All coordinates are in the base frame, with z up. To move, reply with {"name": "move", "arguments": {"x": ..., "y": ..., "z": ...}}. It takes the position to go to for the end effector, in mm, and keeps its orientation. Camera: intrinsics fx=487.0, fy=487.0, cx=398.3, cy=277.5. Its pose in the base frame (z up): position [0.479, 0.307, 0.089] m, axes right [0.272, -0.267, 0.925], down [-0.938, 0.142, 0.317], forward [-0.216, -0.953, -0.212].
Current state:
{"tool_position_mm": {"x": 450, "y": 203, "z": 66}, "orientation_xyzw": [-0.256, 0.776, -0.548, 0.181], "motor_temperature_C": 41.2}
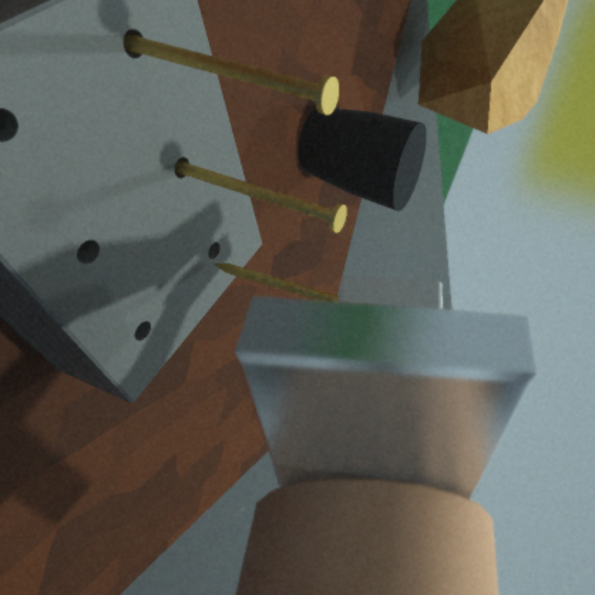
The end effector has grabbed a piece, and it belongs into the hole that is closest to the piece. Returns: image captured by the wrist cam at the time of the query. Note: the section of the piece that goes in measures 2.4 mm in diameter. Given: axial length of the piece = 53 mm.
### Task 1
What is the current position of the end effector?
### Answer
{"x": 450, "y": 203, "z": 66}

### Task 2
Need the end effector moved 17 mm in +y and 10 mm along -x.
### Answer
{"name": "move", "arguments": {"x": 440, "y": 220, "z": 66}}

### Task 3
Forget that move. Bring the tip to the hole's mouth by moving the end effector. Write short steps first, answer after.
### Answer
Now at {"x": 450, "y": 203, "z": 66}
Move by {"x": 3, "y": -1, "z": -2}
x: 450 + 3 = 453
y: 203 - 1 = 202
z: 66 - 2 = 64
Answer: {"name": "move", "arguments": {"x": 453, "y": 202, "z": 64}}

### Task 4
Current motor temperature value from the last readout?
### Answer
41.2 C
